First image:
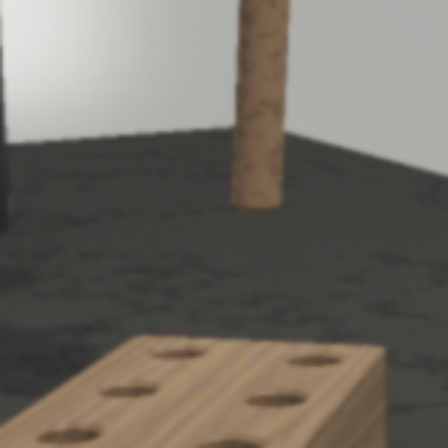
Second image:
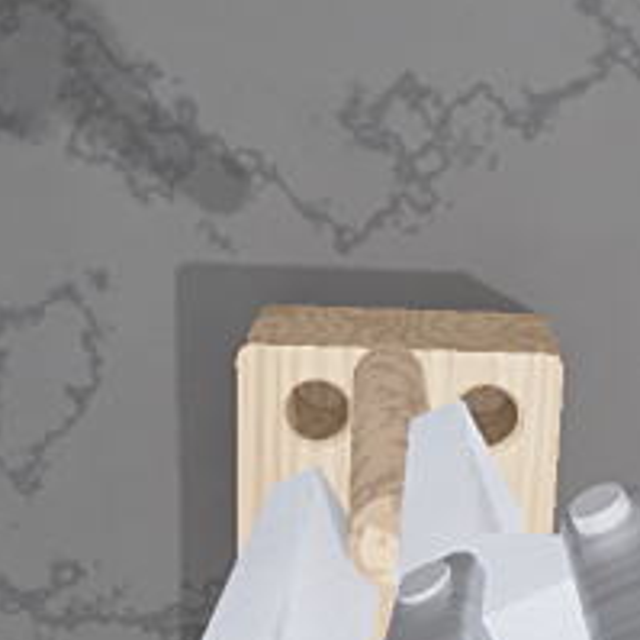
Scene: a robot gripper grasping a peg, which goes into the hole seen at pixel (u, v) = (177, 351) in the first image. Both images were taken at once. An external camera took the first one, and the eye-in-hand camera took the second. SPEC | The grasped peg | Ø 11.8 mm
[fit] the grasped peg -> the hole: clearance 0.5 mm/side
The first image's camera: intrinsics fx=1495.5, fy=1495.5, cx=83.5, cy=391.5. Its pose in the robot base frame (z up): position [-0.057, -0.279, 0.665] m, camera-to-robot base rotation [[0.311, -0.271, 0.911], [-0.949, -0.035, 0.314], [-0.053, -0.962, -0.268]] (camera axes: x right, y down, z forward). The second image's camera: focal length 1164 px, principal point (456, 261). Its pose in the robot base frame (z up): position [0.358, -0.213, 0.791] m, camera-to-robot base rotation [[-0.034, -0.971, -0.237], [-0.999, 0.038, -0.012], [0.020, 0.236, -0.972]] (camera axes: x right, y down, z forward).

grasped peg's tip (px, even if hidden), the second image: (388, 376)
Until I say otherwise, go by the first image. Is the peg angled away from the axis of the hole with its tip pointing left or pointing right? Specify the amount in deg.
4 degrees left
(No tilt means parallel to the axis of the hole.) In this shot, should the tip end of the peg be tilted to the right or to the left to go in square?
It should be tilted to the right.
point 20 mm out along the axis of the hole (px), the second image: (305, 453)
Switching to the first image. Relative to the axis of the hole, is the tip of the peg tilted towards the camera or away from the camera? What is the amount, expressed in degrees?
1 degree towards
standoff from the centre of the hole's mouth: 31 mm
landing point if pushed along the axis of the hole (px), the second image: (394, 321)
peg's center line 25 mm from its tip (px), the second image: (392, 428)
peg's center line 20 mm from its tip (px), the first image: (259, 124)
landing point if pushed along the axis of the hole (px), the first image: (258, 335)
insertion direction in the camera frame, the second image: [-0.02, -0.24, 0.97]
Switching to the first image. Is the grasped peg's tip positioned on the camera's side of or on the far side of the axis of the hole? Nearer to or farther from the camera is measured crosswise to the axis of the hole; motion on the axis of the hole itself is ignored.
far side
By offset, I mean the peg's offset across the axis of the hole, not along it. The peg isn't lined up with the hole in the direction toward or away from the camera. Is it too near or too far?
Too far
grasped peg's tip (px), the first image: (256, 209)
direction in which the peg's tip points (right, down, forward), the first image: [-0.01, 0.97, 0.26]
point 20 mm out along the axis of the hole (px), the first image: (174, 268)
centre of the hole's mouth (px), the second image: (316, 412)
